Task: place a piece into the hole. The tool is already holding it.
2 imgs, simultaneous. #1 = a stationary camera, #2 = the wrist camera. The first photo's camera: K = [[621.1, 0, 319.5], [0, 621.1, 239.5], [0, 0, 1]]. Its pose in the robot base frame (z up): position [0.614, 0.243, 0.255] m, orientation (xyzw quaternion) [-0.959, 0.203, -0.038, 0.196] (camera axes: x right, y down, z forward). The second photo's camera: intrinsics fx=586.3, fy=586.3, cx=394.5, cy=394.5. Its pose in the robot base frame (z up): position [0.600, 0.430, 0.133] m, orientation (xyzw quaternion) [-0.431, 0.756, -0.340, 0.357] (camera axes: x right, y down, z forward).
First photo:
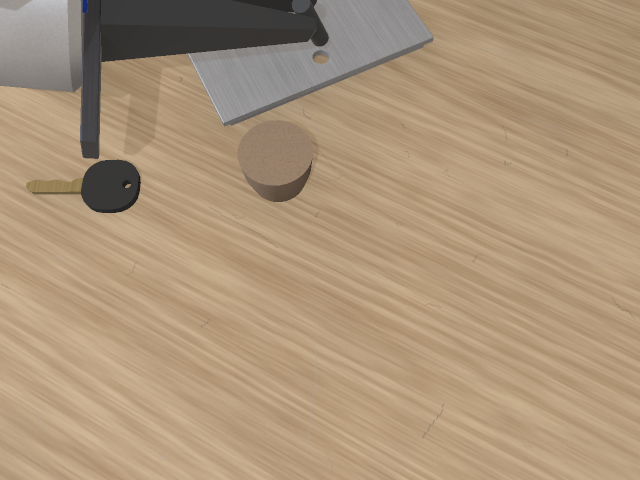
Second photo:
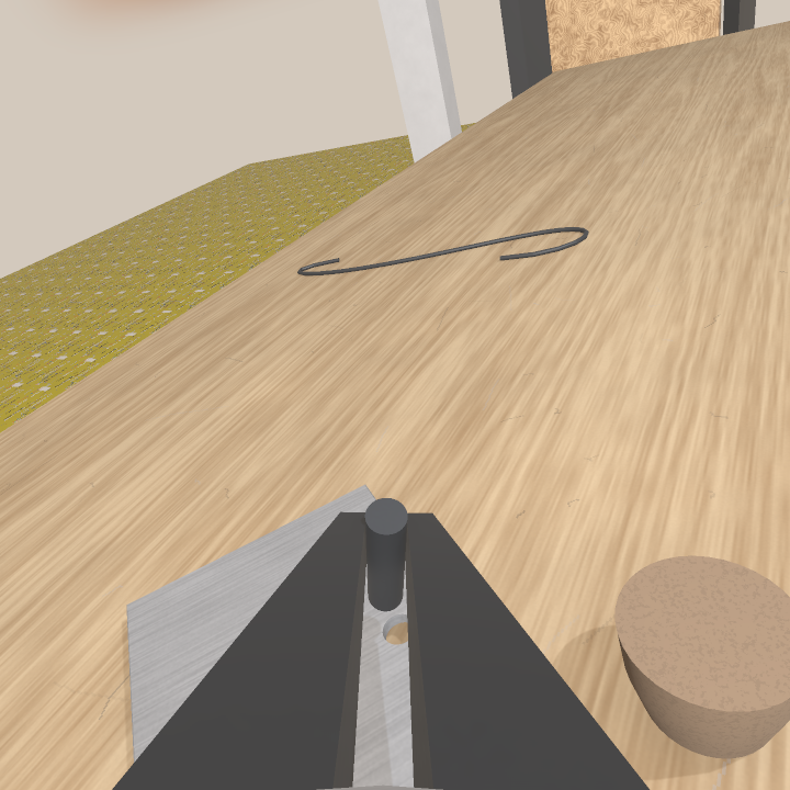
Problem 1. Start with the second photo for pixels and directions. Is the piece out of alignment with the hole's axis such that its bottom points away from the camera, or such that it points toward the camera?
away
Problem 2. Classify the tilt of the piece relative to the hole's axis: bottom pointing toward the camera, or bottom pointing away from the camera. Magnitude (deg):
18° away
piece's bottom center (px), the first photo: (320, 38)
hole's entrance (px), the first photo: (320, 56)
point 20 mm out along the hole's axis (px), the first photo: (320, 27)
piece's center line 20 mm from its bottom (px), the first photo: (308, 17)
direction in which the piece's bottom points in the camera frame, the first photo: [0.25, 0.13, 0.96]
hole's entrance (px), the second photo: (399, 629)
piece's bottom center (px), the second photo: (385, 594)
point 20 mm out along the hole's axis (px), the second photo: (377, 572)
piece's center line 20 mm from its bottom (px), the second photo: (386, 549)
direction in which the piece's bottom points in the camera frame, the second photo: [-0.02, 0.69, 0.72]
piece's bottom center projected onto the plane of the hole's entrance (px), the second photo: (399, 629)
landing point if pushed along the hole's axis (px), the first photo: (320, 56)
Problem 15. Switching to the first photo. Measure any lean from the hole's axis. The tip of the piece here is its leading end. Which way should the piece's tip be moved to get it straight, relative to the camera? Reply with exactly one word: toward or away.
toward
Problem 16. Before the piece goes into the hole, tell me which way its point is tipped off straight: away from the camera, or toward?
Away
